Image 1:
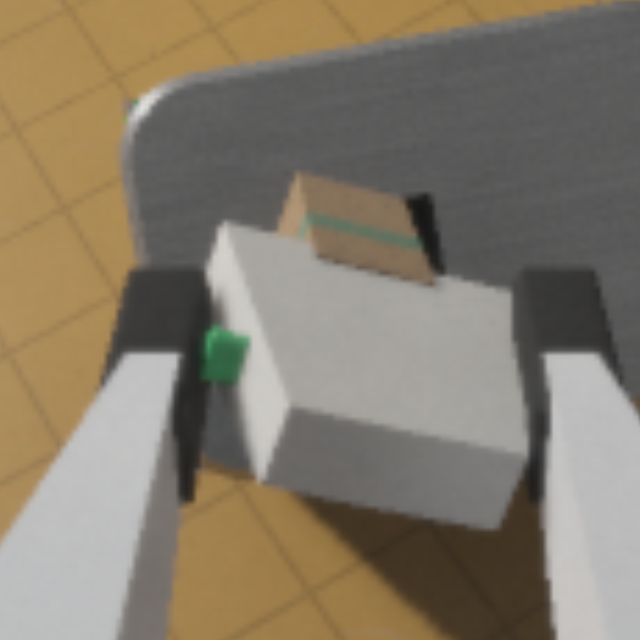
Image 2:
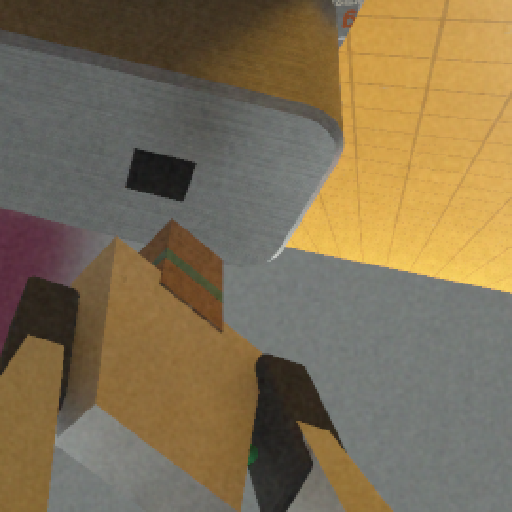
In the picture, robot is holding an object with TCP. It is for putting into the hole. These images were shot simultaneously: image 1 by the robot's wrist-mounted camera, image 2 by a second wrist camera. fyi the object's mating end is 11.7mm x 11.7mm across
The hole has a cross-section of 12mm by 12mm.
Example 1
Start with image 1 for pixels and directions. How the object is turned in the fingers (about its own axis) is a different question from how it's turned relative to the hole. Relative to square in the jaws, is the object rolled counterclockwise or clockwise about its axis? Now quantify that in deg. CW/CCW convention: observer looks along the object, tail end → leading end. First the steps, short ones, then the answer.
Across its leading end, its midline runs from (289, 214) to (371, 234)
Square in the fingers, that would run from (288, 226) to (373, 222)
So it's rolled about 18° clockwise
So: Clockwise, 18°
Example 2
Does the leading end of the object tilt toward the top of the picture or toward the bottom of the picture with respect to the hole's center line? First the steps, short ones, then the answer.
Leading end at (331, 224)
30 mm back along its center line: (366, 357)
If it were straight, that would be at (331, 216)
The difference has a component of 141.9 px toward the bottom of the picture
At about 11.14 px/mm, that's 141.9 / 11.14 = 12.7 mm
Its tail end leans asin(12.7 / 30) = 25° that way, so its leading end points toward the top of the picture
So: Up
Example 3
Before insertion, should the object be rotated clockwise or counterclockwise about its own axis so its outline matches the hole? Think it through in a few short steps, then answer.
Across its leading end, its midline runs from (289, 214) to (371, 234)
Matched to the hole, that would run from (288, 232) to (373, 217)
So it's rolled about 26° clockwise
So: Counterclockwise
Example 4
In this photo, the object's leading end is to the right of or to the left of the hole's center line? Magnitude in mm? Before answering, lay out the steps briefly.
Leading end at (331, 224), hole at (389, 251)
Gap along the axis ≈ 13.9 mm
Pushed straight in, it lands at (330, 227)
Its miss has a component of 58.7 px left
Scale that way ≈ 8.56 px/mm
Offset = 58.7 / 8.56 = 6.9 mm
So: Left, 6.9 mm
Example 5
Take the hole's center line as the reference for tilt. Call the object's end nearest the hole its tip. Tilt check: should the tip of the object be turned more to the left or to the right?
right
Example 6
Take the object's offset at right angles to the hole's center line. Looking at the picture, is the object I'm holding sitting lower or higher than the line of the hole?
higher
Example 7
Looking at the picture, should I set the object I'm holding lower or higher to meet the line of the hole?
lower
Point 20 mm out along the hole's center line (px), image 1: (397, 250)
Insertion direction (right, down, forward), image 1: [-0.02, 0.14, 0.99]
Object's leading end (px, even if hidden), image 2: (176, 253)
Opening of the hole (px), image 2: (159, 175)
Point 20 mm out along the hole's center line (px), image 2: (140, 260)
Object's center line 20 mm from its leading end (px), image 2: (167, 318)
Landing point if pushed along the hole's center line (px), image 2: (186, 196)
